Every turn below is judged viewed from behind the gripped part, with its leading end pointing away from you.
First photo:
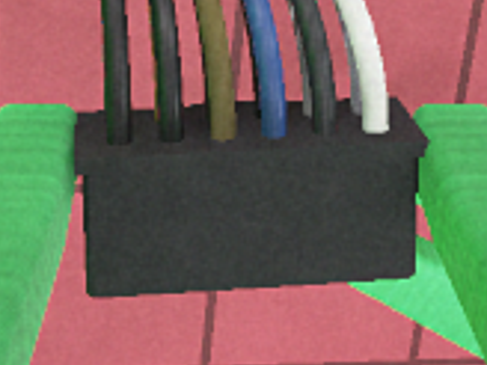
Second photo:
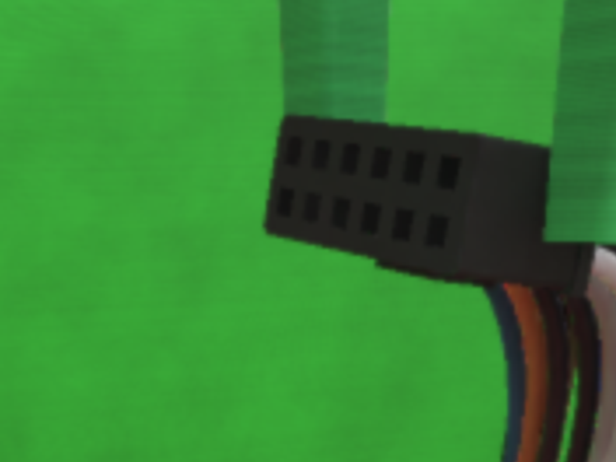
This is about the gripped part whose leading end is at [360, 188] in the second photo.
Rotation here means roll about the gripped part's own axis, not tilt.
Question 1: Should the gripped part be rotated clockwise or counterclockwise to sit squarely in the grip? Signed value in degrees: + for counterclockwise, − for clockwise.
-6
